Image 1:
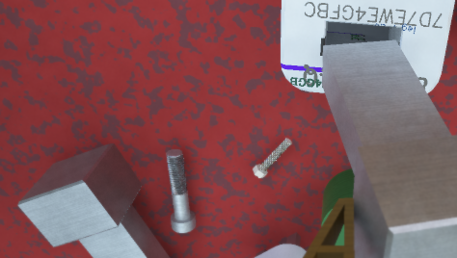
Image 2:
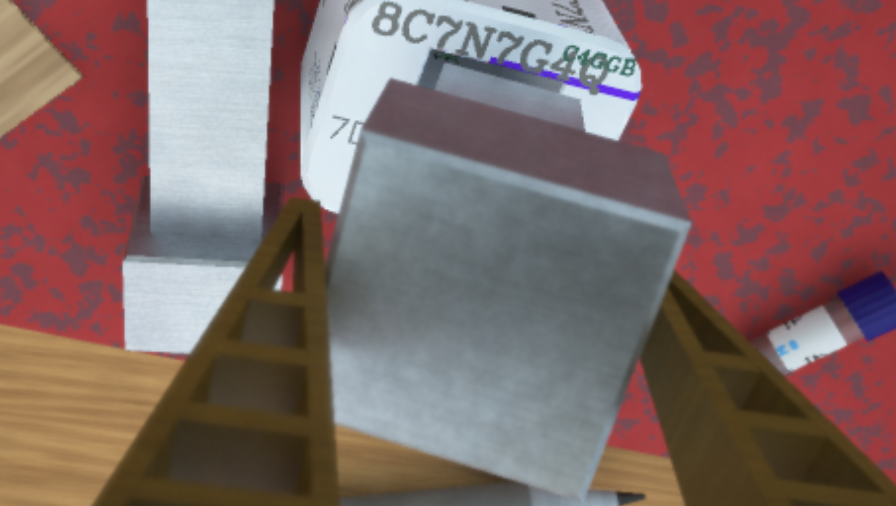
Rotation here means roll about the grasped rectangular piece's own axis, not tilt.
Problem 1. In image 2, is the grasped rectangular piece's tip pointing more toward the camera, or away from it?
Away

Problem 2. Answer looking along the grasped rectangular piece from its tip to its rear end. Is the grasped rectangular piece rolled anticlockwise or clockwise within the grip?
Anticlockwise
